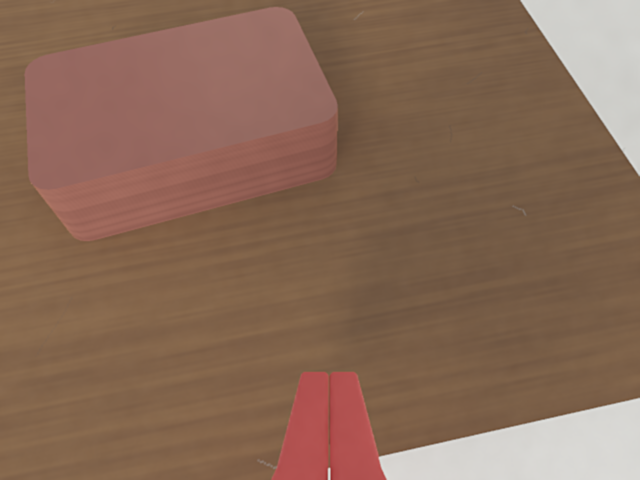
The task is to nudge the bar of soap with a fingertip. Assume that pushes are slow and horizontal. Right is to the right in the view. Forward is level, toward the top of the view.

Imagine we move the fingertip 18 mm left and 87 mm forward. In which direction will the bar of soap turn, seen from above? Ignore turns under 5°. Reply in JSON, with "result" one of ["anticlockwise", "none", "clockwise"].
{"result": "anticlockwise"}
